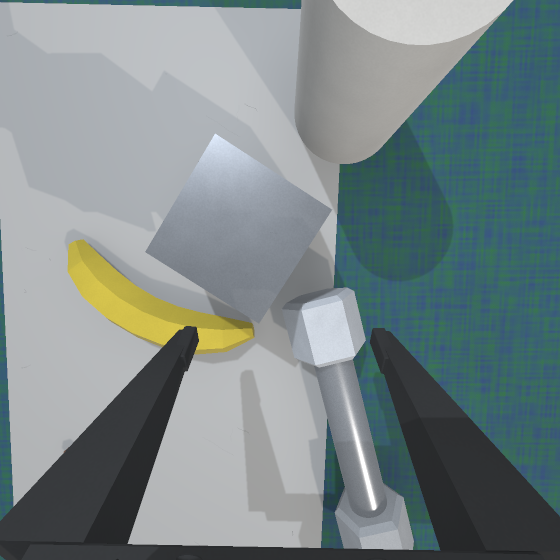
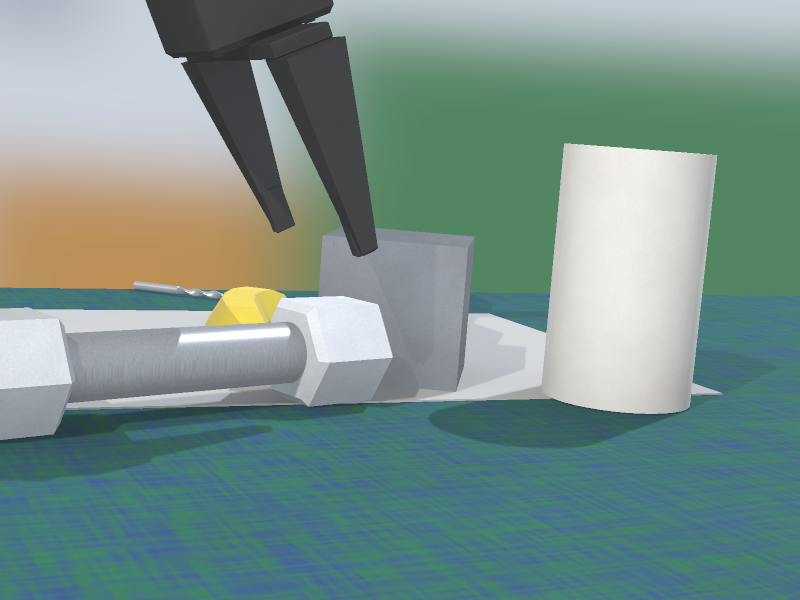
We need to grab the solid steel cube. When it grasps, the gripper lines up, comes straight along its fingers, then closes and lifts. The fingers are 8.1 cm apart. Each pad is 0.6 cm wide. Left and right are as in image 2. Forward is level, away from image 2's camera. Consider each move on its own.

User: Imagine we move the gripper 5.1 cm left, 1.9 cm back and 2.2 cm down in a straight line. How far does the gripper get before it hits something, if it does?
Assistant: All the way

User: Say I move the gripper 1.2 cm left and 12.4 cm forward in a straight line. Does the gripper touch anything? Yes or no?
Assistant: Yes

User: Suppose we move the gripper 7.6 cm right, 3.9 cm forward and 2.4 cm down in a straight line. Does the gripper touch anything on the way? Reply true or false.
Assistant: true
